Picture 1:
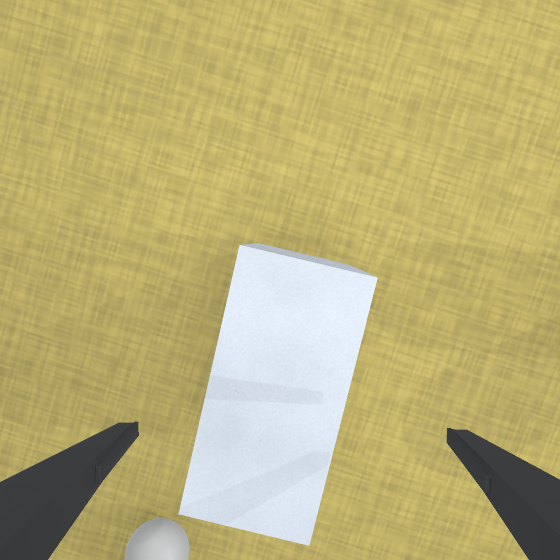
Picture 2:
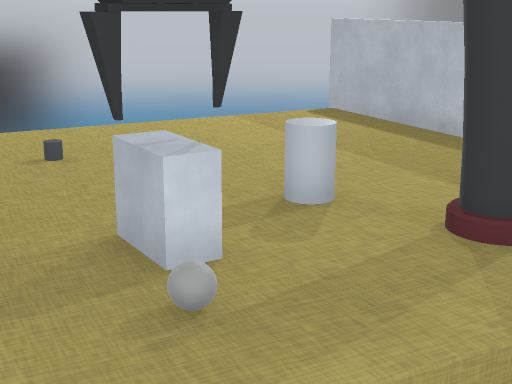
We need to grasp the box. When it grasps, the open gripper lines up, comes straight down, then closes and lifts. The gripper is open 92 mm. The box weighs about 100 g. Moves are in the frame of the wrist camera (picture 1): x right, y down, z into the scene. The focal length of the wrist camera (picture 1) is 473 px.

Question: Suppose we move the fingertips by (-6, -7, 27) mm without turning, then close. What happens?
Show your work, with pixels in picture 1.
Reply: Open fingertips: (144, 385) and (402, 390)
Their height above the table: 82 mm
Way in: clear.
The fingers overlap it by 4 mm from their tips.
Width at the pads: 49 mm
Once gripped, the pads press on it about 10° from head-on.
Weight: about 100 g
Center of mass: (279, 366), 3 mm horizontally from the middle of where it's gripped
The pads can hold that.
Answer: It's held firmly, and lifts cleanly.
